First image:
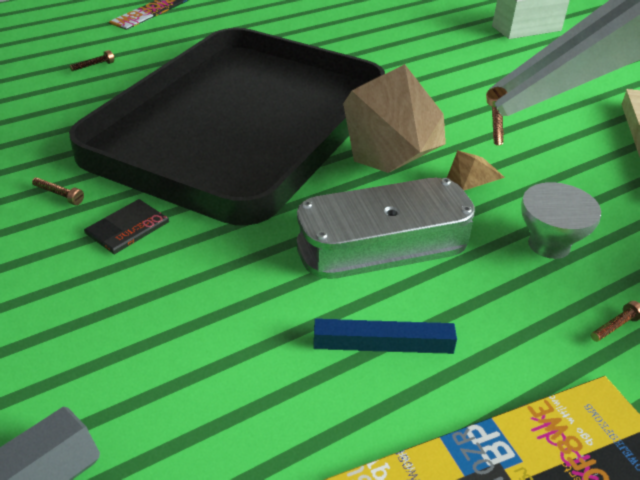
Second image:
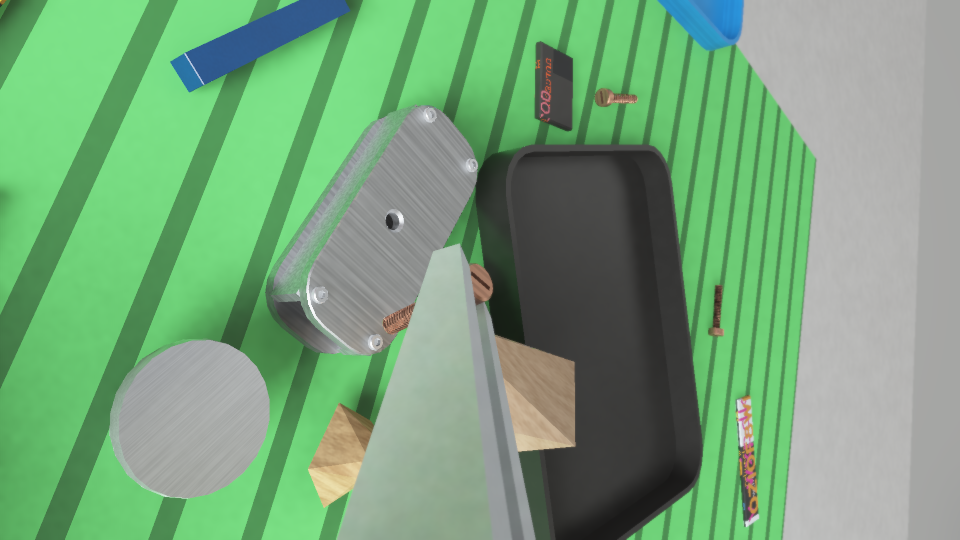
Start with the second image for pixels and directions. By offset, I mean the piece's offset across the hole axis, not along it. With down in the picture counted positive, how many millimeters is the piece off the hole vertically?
24.1 mm
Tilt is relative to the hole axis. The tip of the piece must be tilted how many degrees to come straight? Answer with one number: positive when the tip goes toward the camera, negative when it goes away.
-7°
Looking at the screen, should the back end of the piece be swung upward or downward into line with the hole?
downward
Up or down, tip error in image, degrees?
Down 18°
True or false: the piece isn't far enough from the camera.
True
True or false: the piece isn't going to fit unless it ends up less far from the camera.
False
